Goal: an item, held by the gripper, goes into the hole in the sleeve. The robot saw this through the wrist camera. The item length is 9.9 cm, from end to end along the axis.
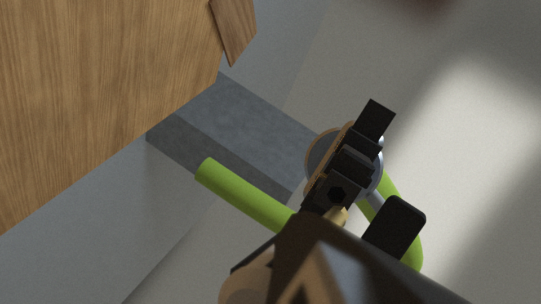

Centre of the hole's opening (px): (336, 195)
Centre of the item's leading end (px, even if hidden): (339, 214)
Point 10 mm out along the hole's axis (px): (335, 198)
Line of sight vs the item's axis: 15°
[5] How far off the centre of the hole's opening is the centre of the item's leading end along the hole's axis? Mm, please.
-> Can't tell exactly when looking along the axis: probably 15 to 36 mm. A side view would help.
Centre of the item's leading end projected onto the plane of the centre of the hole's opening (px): (340, 202)
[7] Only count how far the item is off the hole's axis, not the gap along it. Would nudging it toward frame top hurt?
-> No
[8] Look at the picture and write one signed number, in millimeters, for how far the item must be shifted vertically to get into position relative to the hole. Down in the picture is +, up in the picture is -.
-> -3.5 mm
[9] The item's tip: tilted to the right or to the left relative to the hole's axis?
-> Right
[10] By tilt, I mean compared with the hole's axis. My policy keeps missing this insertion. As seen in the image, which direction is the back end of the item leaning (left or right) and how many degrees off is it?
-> Left, 8 degrees
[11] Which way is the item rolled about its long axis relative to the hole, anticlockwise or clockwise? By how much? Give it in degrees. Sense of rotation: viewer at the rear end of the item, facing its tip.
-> 0°
